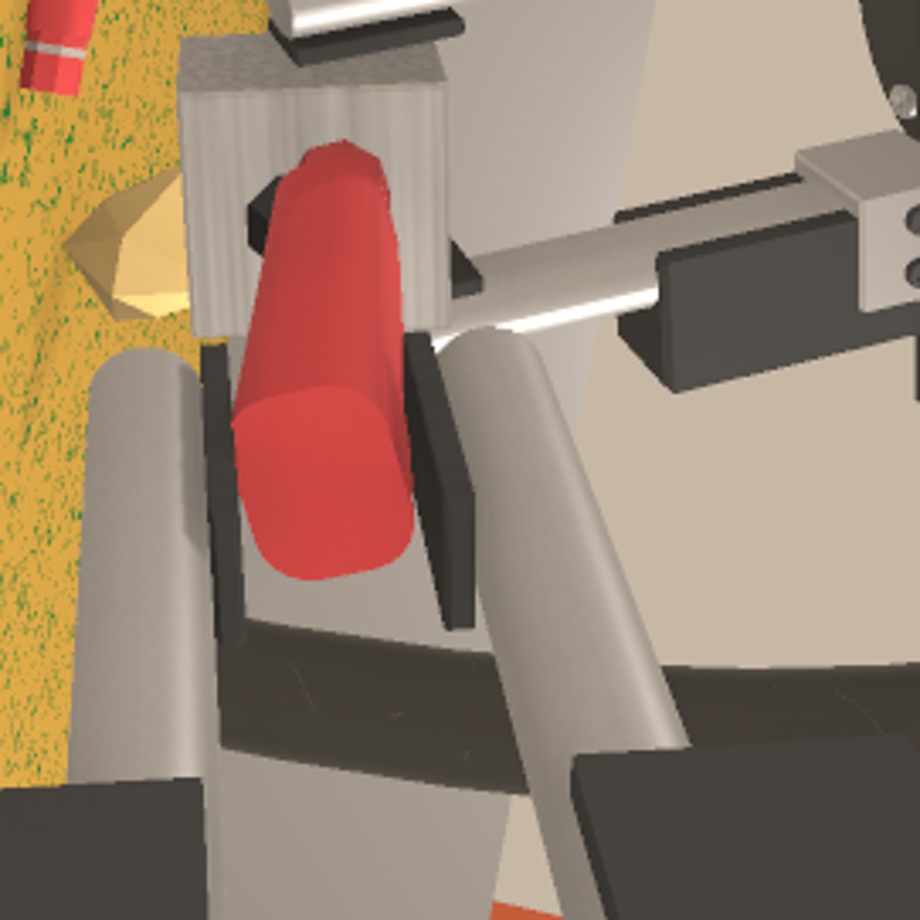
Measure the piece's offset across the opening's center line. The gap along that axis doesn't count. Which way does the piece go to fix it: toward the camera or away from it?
Away from the camera, 4.8 mm.
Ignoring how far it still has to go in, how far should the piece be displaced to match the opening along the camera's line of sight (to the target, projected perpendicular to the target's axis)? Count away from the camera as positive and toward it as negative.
+4.8 mm
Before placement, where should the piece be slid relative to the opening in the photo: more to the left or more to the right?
It should be slid more to the left.
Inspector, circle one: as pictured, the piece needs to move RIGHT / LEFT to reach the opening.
Left
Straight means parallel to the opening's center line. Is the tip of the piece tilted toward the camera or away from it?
away
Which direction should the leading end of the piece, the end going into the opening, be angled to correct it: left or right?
left
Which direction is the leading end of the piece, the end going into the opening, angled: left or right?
right
